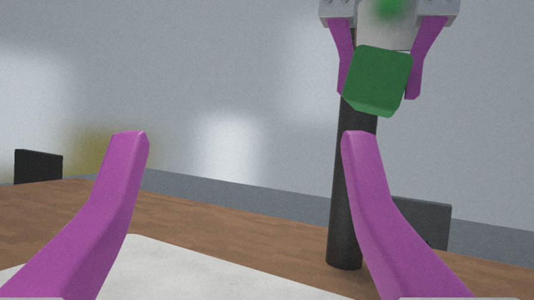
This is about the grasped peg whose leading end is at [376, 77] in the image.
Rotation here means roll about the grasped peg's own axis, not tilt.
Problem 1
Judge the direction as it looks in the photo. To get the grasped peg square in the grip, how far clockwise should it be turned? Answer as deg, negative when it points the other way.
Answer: -11
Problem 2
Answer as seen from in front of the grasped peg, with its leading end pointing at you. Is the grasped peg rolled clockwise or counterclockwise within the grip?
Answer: clockwise
